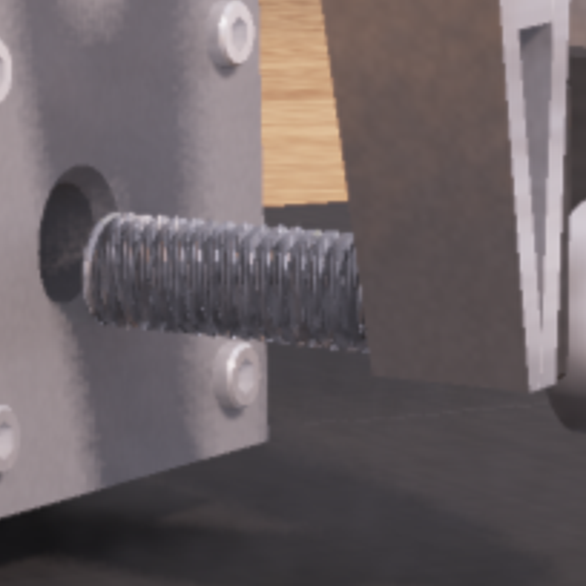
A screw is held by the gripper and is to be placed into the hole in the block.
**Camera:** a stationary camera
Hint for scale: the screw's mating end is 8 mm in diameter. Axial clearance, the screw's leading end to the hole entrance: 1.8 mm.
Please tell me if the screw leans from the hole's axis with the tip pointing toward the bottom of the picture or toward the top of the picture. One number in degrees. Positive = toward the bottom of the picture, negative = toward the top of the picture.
-2
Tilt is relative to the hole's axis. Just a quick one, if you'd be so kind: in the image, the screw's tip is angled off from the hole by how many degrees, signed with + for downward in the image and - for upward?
-2°
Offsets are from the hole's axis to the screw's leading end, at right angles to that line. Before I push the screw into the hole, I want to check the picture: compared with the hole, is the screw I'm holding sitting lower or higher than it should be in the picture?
lower
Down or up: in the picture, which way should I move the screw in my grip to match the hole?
up
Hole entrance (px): (79, 243)
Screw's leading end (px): (108, 268)
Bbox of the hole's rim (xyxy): [48, 183, 111, 304]
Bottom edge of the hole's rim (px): (76, 304)
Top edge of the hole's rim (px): (82, 183)
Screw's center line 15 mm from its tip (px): (305, 287)
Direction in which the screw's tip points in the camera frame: [-0.83, -0.05, 0.56]
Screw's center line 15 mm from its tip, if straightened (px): (302, 279)
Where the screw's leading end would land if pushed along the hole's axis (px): (85, 267)
